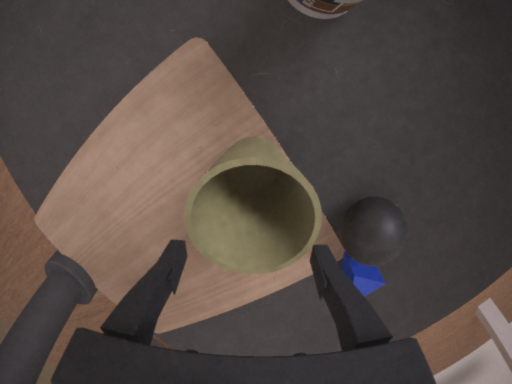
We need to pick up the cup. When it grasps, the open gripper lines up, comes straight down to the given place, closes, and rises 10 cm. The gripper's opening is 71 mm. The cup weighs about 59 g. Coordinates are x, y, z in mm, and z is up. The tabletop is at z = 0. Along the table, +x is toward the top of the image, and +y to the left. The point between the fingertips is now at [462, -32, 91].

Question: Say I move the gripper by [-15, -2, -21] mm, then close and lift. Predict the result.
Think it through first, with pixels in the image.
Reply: Open fingertips: [200, 246] and [305, 249]
Their height above the table: 70 mm
Way in: clear.
The fingers overlap it by 23 mm from their tips.
They meet a corner or a slope.
That's too steep for friction to hold.
Answer: It slips out as the fingers close.

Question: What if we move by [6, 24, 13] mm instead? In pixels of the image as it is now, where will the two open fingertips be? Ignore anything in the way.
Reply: [138, 252] and [271, 261]

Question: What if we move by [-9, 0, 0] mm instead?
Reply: [188, 259] and [309, 263]

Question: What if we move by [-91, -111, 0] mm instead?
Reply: [341, 328] and [408, 317]

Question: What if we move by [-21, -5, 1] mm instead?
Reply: [199, 276] and [314, 279]

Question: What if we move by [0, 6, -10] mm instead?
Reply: [181, 238] and [298, 242]

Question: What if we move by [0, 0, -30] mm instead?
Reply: [197, 220] and [302, 224]

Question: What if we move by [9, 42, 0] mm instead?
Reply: [119, 232] and [236, 241]
